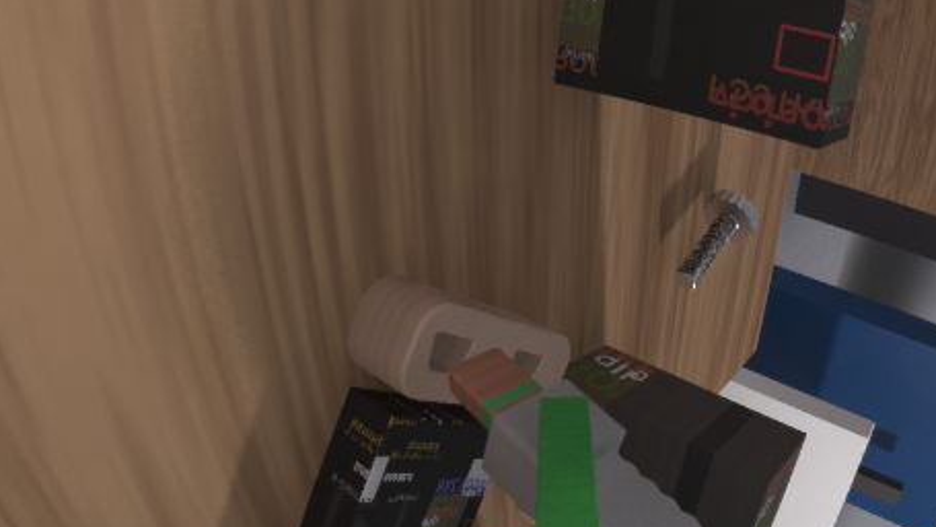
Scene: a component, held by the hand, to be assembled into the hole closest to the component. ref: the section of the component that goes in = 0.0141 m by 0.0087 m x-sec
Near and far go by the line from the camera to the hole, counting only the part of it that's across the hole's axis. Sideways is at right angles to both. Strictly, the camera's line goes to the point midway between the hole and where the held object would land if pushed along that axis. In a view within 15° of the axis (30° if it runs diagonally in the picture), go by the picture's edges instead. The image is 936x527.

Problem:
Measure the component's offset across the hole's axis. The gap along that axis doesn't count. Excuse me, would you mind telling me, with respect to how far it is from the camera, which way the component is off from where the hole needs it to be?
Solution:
Too near the camera
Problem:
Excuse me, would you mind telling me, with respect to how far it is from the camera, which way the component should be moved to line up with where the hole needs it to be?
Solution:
Farther from the camera
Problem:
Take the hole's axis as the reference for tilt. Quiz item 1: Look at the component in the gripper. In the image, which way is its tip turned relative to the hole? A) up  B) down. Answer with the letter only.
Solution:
A
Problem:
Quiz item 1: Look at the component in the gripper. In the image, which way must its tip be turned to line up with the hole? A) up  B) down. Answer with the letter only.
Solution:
B
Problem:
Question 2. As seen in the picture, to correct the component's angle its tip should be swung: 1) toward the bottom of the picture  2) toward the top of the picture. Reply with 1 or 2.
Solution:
1
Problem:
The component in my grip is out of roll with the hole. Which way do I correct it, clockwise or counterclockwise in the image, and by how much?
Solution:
Clockwise, by 33°.
